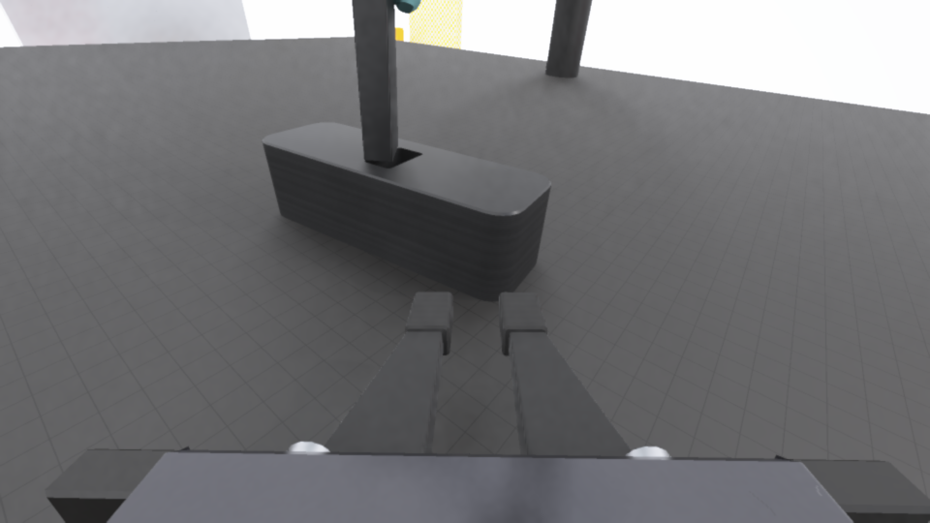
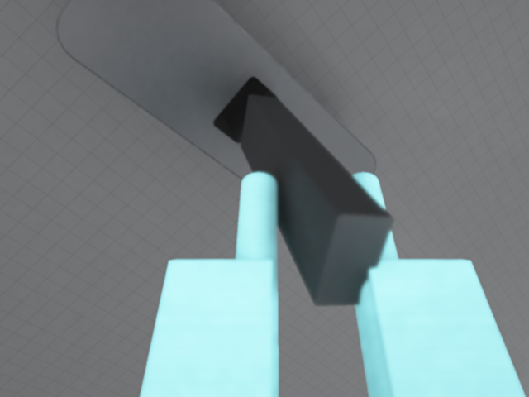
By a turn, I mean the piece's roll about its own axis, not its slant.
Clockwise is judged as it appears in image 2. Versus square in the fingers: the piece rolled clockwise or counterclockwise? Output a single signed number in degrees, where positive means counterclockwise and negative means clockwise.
-10.7
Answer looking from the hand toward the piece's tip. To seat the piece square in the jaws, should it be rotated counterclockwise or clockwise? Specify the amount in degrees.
counterclockwise, 10.7°
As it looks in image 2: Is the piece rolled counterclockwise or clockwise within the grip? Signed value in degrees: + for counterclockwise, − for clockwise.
-10.7
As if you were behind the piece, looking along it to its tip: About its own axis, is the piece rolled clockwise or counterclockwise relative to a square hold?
clockwise
